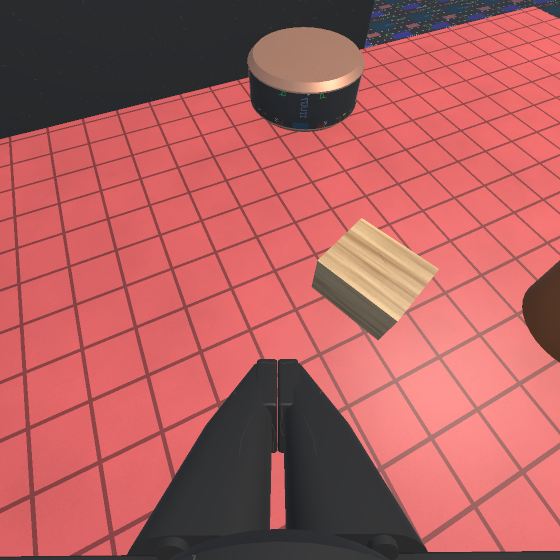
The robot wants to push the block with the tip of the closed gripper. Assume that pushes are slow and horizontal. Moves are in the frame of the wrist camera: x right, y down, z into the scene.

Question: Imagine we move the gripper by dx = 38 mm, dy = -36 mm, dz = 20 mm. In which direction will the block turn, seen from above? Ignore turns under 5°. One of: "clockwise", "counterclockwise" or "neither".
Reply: neither
